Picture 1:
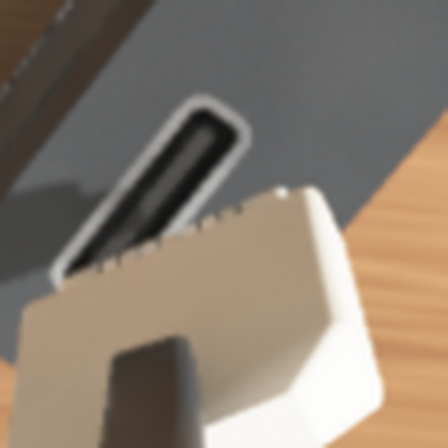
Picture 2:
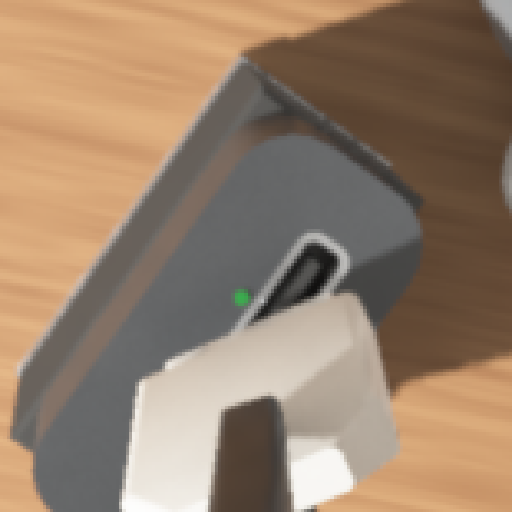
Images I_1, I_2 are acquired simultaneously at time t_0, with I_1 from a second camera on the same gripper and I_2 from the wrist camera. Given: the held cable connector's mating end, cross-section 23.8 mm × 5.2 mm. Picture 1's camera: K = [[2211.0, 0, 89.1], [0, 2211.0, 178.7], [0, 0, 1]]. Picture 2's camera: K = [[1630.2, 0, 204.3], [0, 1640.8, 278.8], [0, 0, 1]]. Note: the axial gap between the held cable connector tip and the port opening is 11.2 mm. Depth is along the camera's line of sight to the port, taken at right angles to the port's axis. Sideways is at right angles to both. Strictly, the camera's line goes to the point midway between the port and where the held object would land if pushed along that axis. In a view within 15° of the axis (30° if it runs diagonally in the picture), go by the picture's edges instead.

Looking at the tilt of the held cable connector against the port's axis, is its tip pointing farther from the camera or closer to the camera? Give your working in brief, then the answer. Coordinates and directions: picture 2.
Tip at (255, 343)
10 mm back along its center line: (256, 372)
If it were straight, that would be at (263, 366)
The difference has a component of 4.1 px farther from the camera
At about 7.83 px/mm, that's 4.1 / 7.83 = 0.5 mm
Its back end leans asin(0.5 / 10) = 3° that way, so its tip points closer to the camera
=> Closer
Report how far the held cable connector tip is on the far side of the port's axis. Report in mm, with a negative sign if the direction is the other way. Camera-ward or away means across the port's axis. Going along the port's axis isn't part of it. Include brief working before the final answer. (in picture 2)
Picture 2: tip at (255, 343), port at (275, 320)
Picture 1: tip at (179, 256), port at (149, 207)
Let g be the gap along the axis, d the offset away from picture 2's camera, and s the offset to the right in picture 2
s ≈ -3.5 mm
In picture 2 it looks 1.8 mm out along the axis: 0.28 g + 0.96 d + 0.03 s = 1.8
In picture 1 it looks 4.1 mm out along the axis: 0.41 g - 0.8 d + 0.44 s = 4.1
Solving: g = 11.2 mm, d = -1.3 mm
=> -1.3
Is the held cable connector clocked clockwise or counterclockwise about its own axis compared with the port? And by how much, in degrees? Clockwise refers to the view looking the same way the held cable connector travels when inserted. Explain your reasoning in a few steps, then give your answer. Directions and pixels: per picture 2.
Across its tip, its midline runs from (172, 379) to (340, 307)
Matched to the port, that would run from (201, 413) to (311, 272)
So it's rolled about 29° clockwise
=> Clockwise, 29°
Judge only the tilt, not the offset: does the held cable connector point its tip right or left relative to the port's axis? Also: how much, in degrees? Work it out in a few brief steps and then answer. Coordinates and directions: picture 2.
Tip at (255, 343)
10 mm back along its center line: (256, 372)
If it were straight, that would be at (263, 366)
The difference has a component of 8.5 px left
At about 8.16 px/mm, that's 8.5 / 8.16 = 1.0 mm
Its back end leans asin(1.0 / 10) = 6° that way, so its tip points right
=> Right, 6°
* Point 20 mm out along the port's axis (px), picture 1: (133, 296)
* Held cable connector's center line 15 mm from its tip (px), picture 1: (183, 316)
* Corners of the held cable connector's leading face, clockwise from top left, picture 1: (54, 282), (284, 183), (306, 230), (77, 328)
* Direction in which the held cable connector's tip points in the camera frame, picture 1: [0.02, -0.32, 0.95]
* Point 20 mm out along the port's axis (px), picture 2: (292, 362)
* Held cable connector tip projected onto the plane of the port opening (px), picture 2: (248, 320)
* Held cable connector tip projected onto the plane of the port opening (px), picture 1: (186, 208)
